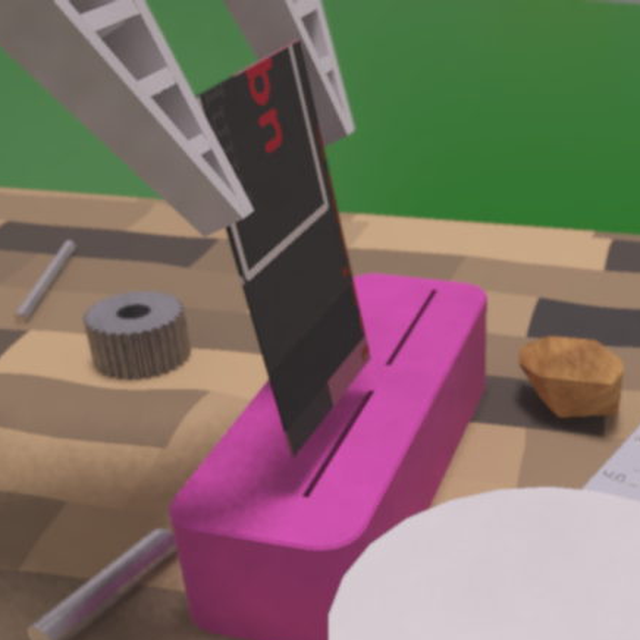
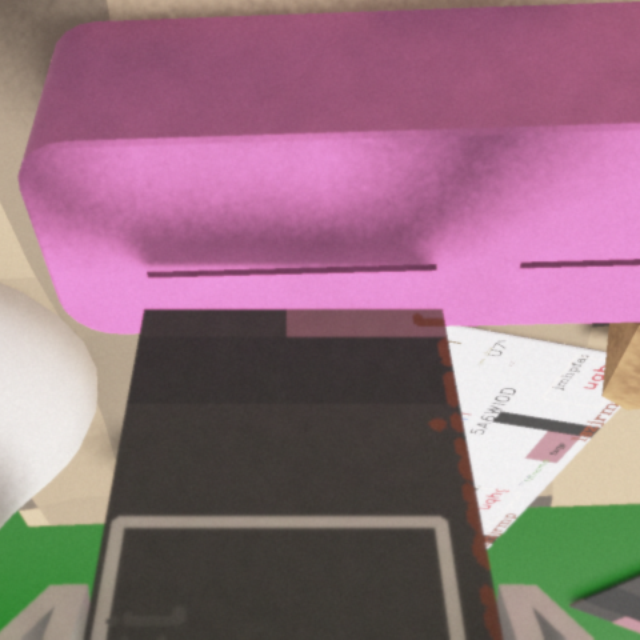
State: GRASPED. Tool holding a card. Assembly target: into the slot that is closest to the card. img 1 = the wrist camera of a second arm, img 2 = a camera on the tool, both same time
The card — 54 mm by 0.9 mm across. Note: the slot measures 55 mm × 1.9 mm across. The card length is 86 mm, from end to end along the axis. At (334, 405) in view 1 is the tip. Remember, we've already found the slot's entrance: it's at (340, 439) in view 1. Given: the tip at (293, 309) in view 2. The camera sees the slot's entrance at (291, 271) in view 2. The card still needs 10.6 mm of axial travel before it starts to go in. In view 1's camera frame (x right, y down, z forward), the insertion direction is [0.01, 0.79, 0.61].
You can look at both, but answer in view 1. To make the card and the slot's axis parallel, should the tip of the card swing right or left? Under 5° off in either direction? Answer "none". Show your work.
Tip at (334, 405)
50 mm back along its center line: (288, 223)
If it were straight, that would be at (319, 225)
The difference has a component of 31.0 px left
At about 4.17 px/mm, that's 31.0 / 4.17 = 7.4 mm
Its back end leans asin(7.4 / 50) = 9° that way, so its tip points right
So: Left
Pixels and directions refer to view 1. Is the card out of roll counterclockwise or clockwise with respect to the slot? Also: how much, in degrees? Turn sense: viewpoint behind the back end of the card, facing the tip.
3° clockwise
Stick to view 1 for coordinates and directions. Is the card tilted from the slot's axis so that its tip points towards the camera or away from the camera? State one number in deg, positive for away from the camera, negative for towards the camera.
-4
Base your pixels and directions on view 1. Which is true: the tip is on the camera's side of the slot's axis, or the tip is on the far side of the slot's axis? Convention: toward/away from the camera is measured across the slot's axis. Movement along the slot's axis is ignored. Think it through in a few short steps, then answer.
View 1: tip at (334, 405), slot at (340, 439)
View 2: tip at (293, 309), slot at (291, 271)
Let g be the gap along the axis, d the offset away from view 1's camera, and s the offset to the right in view 1
s ≈ -1.1 mm
In view 1 it looks 9.5 mm out along the axis: 0.84 g + 0.54 d = 9.5
In view 2 it looks 0.5 mm across the axis (right is positive): 0.9 d + 0.43 s = 0.5
Solving: g = 10.6 mm, d = 1.1 mm
So: Far side
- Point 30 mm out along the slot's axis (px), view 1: (333, 341)
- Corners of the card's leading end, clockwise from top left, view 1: (366, 361), (369, 361), (296, 455), (293, 455)
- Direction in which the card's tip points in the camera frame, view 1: [0.17, 0.81, 0.56]
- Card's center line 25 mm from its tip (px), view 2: (293, 411)
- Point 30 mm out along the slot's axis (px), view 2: (289, 403)
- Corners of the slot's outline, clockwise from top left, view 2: (148, 271), (434, 264), (434, 270), (150, 278)
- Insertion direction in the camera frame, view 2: [0.01, -0.75, 0.66]
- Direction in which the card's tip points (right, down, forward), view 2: [0.00, -0.63, 0.78]
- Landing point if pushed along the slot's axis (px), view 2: (293, 266)
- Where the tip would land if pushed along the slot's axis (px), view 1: (336, 438)
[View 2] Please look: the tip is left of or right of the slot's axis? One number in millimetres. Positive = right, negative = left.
0.5
